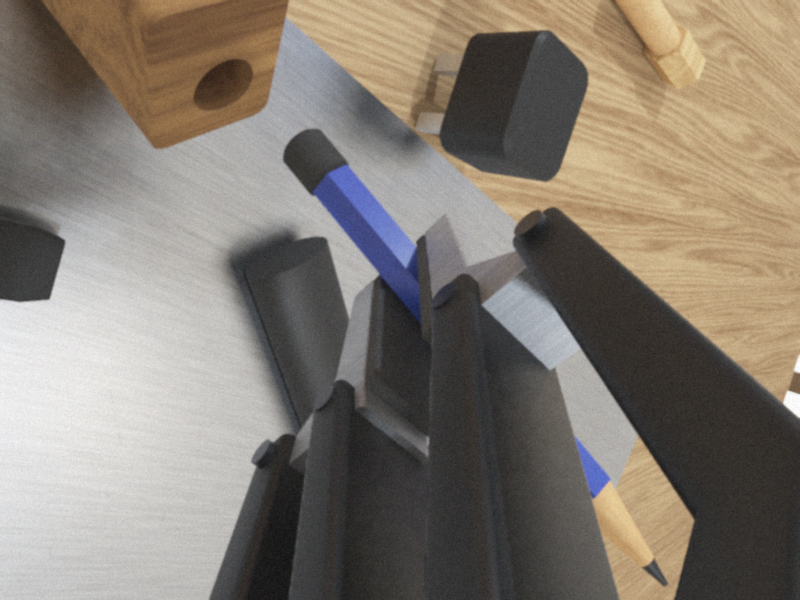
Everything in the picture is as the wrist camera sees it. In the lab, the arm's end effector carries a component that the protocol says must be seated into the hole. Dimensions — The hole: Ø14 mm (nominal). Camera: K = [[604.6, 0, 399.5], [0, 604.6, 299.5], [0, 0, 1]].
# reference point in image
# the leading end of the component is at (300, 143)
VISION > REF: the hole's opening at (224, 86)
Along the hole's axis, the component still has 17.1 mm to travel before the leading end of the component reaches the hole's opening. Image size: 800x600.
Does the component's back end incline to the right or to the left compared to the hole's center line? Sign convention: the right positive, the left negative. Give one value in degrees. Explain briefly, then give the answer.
Leading end at (300, 143)
50 mm back along its center line: (452, 327)
If it were straight, that would be at (450, 328)
The difference has a component of 2.6 px to the right
At about 5.07 px/mm, that's 2.6 / 5.07 = 0.5 mm
Its back end leans asin(0.5 / 50) = 1° that way, so its leading end points to the left
Final answer: 1
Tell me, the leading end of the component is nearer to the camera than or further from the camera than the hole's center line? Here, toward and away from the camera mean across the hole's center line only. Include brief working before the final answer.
Leading end at (300, 143), hole at (224, 86)
Gap along the axis ≈ 17.1 mm
Pushed straight in, it lands at (252, 85)
Its miss has a component of 17.0 px further from the camera
Scale that way ≈ 2.81 px/mm
Offset = 17.0 / 2.81 = 6.0 mm
Final answer: Further
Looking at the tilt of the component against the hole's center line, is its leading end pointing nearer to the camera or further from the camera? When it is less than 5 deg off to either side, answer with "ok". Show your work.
If it were straight, the component would be seen about 64° from end-on
It's seen about 64° from end-on
Its back end leans 64 - 64 = 0°
Final answer: ok
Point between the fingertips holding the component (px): (423, 279)
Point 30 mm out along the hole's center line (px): (311, 196)
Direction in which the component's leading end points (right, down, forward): [-0.63, -0.76, 0.15]
